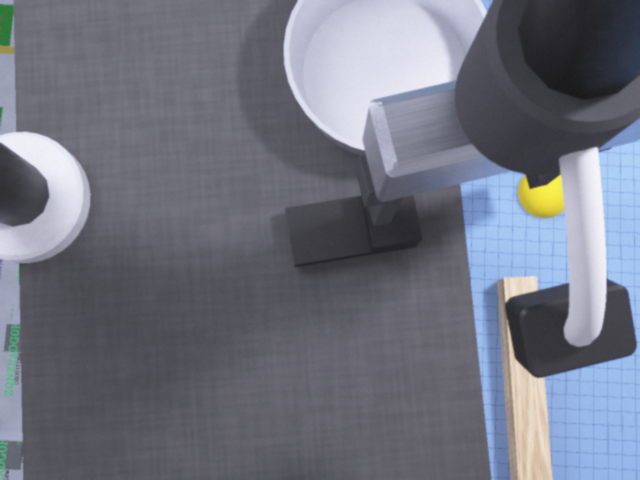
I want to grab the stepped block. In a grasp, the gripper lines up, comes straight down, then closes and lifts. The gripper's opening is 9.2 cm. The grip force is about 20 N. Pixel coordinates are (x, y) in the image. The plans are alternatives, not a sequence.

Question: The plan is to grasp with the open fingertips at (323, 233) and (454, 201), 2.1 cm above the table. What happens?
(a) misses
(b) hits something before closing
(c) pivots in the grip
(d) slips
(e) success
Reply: e

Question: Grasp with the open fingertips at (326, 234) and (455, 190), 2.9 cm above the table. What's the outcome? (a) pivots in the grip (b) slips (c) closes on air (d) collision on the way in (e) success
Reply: e

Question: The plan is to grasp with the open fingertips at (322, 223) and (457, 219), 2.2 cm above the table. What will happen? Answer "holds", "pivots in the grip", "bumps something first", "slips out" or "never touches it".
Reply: holds

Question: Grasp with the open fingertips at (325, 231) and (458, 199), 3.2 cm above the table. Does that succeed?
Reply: Yes.
